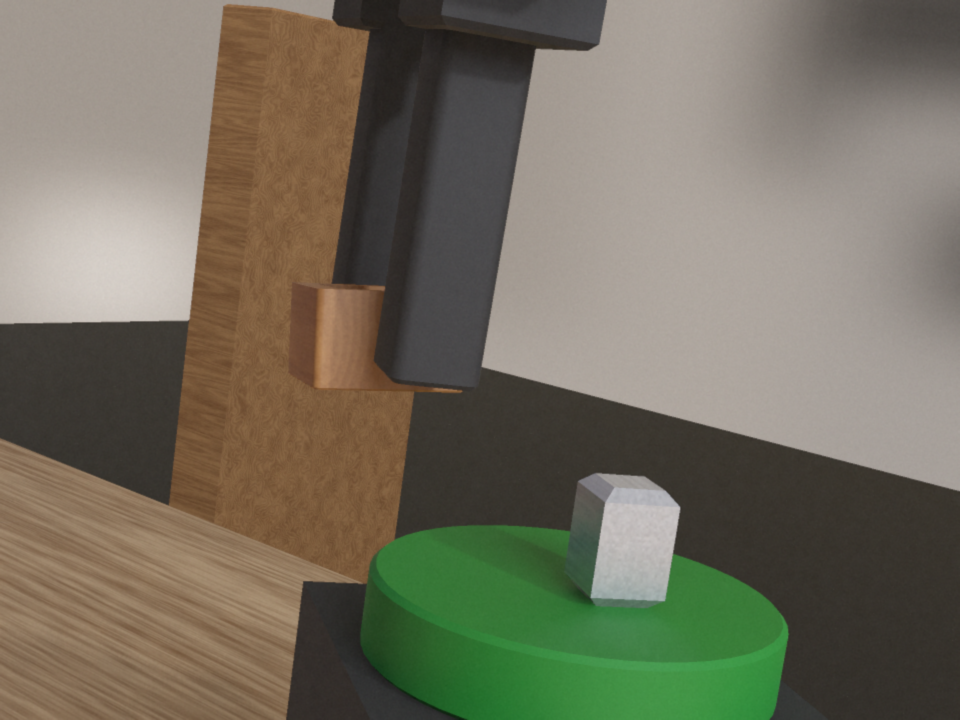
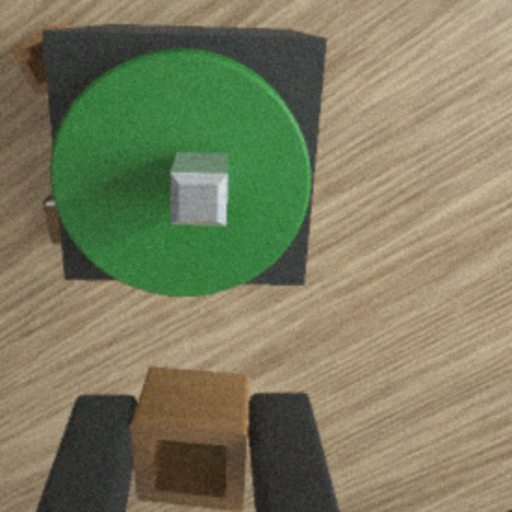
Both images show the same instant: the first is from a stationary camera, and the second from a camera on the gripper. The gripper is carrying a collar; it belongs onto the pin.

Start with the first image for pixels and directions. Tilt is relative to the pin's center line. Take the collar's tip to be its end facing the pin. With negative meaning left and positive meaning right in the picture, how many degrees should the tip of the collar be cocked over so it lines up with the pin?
-5°
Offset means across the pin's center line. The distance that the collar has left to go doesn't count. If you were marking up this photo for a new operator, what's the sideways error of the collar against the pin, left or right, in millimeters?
Left, 41.3 mm
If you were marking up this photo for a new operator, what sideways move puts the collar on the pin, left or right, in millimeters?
Right, 41.3 mm
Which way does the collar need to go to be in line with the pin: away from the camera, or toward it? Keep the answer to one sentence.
It needs to go away from the camera.
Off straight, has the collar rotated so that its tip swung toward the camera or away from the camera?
Toward the camera
